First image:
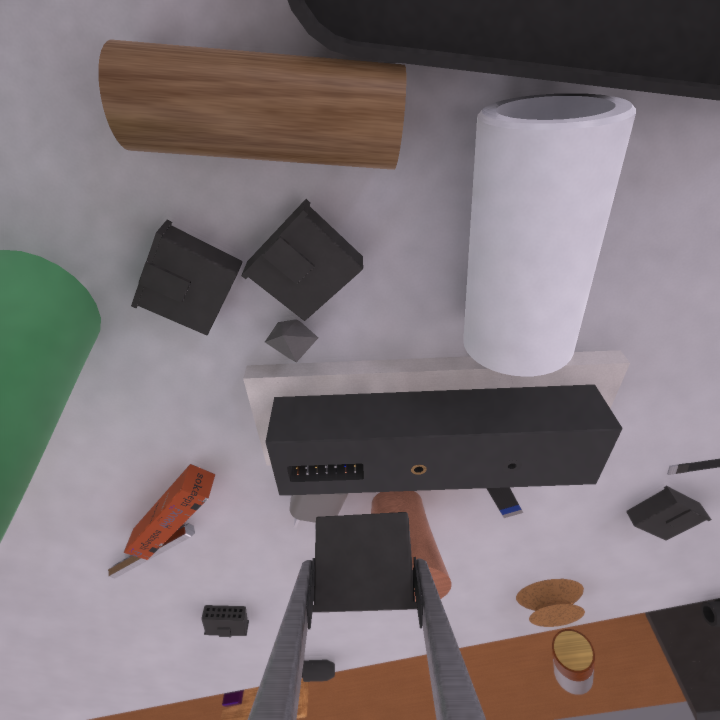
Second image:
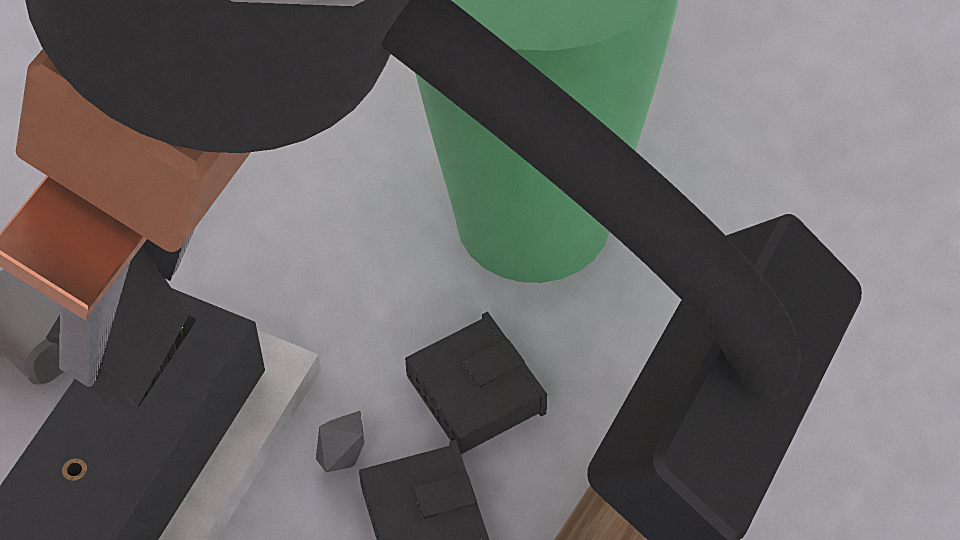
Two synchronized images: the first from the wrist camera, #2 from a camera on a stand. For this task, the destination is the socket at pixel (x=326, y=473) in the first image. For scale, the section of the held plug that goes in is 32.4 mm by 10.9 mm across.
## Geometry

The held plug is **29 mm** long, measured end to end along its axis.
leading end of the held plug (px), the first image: [362, 517]
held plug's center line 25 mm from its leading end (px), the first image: [365, 595]
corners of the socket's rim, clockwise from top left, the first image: [286, 466], [363, 463], [364, 479], [290, 482]
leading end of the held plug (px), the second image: [147, 359]
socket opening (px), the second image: [151, 355]
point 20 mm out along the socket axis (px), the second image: [139, 316]
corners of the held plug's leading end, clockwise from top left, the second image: [158, 311], [190, 313], [136, 410], [103, 406]
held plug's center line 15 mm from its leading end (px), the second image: [121, 322]
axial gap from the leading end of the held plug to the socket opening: 0.0306 m
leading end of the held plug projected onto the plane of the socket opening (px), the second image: [165, 418]
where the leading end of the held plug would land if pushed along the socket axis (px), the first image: [361, 450]

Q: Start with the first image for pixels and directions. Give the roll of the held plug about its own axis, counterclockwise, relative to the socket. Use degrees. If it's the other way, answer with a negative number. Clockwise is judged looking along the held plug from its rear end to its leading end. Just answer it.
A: 6

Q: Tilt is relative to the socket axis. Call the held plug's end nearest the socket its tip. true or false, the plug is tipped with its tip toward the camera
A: true

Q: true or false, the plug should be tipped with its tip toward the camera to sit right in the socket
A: false

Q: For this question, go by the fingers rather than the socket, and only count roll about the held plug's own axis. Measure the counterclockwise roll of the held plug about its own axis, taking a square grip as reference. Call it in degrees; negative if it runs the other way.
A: 7

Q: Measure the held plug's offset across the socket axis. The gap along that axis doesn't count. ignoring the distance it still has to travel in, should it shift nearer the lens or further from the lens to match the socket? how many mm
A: further from the lens, 15.3 mm

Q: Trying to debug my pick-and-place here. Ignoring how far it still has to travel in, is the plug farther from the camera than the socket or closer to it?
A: Closer

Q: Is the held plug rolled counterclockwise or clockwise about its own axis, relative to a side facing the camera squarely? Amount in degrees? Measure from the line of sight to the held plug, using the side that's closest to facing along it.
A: counterclockwise, 7°

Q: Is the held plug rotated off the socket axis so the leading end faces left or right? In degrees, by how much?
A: left, 1°

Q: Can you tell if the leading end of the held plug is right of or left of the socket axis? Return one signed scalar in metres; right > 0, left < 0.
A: 0.0148
